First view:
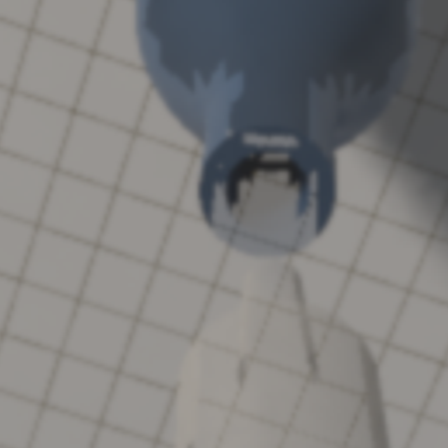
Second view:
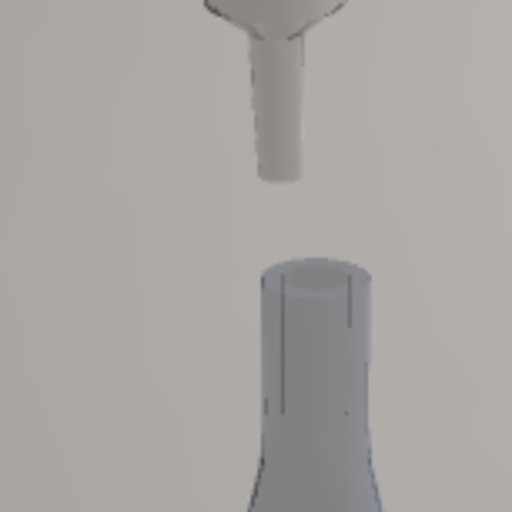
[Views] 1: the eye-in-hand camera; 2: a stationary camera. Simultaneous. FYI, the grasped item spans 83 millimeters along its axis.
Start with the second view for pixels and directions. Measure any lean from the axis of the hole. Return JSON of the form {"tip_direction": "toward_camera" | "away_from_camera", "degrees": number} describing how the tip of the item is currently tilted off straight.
{"tip_direction": "away_from_camera", "degrees": 2}
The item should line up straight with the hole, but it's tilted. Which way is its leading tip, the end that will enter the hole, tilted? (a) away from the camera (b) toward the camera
a
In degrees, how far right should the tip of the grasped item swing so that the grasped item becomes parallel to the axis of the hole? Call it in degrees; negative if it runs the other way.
-1
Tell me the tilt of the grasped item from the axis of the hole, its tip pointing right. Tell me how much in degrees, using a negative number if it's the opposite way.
1
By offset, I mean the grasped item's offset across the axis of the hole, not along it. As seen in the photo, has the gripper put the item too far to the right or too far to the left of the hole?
It has put it too far to the left.
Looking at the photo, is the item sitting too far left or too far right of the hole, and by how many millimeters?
Too far left, 3.4 mm
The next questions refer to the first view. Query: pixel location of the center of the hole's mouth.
(267, 192)
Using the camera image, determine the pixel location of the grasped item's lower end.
(272, 287)
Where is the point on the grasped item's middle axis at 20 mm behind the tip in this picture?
(279, 410)
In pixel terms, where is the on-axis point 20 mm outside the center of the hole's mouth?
(261, 294)
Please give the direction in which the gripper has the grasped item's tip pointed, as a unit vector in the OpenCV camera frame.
[-0.02, -0.50, 0.87]
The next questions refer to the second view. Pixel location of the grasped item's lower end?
(280, 174)
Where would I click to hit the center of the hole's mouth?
(315, 277)
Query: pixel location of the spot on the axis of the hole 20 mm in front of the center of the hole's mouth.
(315, 82)
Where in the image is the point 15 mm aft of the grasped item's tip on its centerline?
(276, 25)
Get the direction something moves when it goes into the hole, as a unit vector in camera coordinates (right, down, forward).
[-0.01, 0.86, 0.51]
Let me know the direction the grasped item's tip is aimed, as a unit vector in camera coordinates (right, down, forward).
[0.02, 0.84, 0.54]
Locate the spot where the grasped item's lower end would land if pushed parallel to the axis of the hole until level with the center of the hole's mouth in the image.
(281, 277)
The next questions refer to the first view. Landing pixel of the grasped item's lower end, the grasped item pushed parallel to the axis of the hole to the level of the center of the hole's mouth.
(275, 233)
